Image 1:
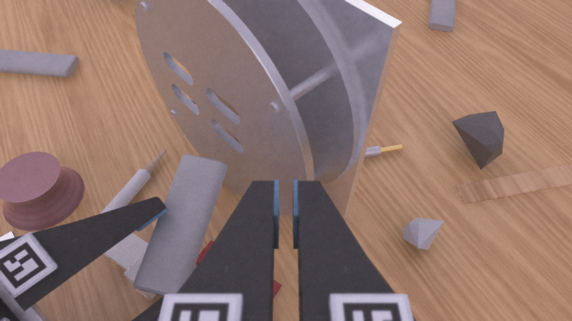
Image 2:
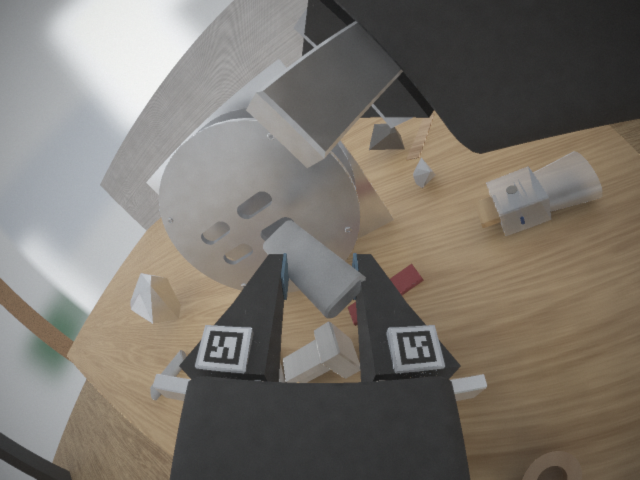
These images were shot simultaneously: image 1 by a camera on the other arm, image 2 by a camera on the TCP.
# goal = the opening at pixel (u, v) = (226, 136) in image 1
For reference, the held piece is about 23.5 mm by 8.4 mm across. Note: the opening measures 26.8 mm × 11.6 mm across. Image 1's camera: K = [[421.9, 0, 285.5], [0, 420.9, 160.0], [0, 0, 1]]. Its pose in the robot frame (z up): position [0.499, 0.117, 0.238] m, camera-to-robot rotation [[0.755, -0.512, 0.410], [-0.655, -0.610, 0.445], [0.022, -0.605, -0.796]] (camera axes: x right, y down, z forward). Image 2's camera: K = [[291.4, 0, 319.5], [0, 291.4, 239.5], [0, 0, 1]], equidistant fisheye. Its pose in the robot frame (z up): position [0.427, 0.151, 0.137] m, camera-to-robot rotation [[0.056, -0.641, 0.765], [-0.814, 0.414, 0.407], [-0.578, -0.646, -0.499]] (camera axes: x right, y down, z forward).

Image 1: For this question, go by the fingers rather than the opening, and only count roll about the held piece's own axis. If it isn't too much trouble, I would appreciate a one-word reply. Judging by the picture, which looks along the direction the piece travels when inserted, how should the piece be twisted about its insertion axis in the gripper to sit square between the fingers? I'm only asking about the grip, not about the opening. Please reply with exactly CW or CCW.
CW
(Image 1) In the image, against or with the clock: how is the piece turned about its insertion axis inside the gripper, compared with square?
against the clock
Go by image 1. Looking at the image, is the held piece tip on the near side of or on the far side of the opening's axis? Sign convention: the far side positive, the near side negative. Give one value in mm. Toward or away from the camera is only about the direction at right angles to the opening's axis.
-11.6
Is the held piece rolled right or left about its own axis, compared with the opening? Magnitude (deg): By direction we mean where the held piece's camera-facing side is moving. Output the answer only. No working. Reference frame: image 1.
4.6° right
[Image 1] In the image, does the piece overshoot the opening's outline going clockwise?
Yes.
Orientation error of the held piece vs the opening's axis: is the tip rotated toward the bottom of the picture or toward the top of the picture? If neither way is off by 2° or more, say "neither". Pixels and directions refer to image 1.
up
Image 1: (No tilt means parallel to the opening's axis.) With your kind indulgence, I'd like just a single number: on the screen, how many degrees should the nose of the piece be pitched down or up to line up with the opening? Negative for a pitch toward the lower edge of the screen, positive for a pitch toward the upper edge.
-33.1°
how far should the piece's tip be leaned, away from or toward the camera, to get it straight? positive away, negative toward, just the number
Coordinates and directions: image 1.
-9.9°
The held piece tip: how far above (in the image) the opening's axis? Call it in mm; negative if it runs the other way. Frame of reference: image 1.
-4.4
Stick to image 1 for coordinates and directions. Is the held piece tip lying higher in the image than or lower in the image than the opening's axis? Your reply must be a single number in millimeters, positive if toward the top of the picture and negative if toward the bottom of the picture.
-4.4
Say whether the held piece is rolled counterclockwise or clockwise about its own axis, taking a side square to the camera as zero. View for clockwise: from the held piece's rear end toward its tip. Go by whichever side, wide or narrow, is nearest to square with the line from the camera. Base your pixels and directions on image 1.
counterclockwise
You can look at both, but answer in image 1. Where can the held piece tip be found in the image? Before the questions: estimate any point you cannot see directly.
[205, 160]
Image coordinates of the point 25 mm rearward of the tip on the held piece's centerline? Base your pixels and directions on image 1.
[188, 206]
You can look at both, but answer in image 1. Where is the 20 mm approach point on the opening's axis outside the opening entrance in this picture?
[197, 155]
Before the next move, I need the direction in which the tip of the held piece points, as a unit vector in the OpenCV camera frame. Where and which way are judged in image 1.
[0.23, -0.88, 0.42]
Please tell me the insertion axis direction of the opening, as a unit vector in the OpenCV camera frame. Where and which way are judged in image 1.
[0.72, -0.54, 0.43]
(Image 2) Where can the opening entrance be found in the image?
[277, 229]
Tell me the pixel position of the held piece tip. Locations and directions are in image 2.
[278, 235]
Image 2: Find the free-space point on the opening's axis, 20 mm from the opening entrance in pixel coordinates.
[273, 249]
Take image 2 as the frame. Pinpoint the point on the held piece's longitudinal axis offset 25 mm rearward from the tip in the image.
[299, 254]
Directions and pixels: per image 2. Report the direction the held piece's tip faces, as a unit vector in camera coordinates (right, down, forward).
[-0.53, -0.40, 0.74]
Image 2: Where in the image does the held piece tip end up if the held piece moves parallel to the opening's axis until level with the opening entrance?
[282, 215]
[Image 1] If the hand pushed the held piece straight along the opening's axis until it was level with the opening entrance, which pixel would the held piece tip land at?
[238, 138]
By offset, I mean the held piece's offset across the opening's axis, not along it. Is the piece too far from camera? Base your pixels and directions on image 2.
No
